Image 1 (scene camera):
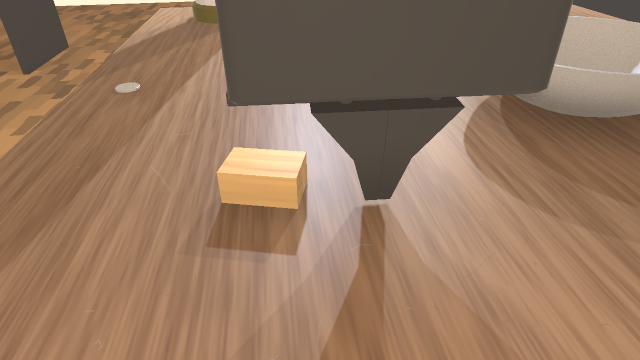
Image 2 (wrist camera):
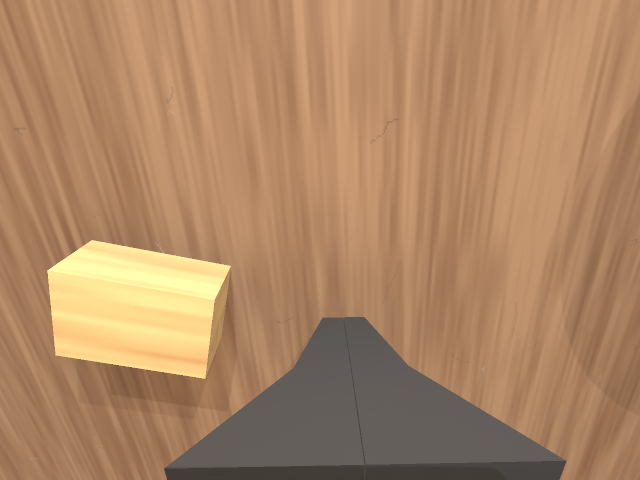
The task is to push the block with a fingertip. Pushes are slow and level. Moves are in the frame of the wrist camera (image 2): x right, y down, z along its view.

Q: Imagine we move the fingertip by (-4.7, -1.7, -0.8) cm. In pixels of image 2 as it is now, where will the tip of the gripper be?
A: (170, 278)

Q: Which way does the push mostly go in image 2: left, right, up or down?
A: left

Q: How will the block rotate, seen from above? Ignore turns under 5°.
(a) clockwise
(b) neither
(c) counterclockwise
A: c
